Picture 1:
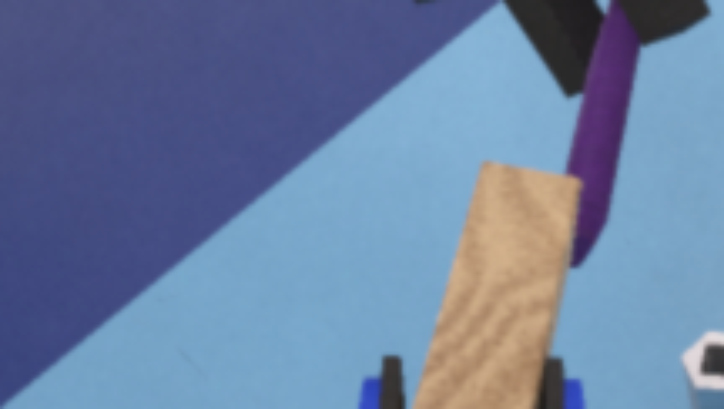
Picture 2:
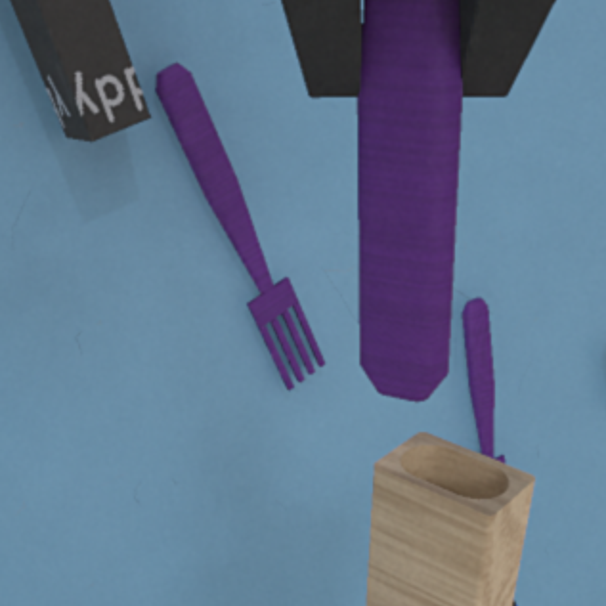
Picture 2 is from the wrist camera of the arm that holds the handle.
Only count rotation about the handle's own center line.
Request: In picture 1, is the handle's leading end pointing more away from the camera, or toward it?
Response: toward
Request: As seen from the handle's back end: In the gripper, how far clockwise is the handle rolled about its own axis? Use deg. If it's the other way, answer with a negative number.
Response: 26
